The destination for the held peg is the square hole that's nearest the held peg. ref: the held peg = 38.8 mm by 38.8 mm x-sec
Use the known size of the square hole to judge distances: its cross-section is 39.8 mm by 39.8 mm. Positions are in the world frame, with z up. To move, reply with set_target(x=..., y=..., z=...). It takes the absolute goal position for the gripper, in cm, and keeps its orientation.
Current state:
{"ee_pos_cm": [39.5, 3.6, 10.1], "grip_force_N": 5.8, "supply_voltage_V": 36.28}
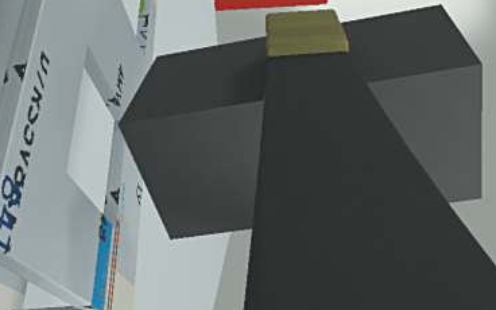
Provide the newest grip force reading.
5.8 N

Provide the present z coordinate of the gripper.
10.1 cm
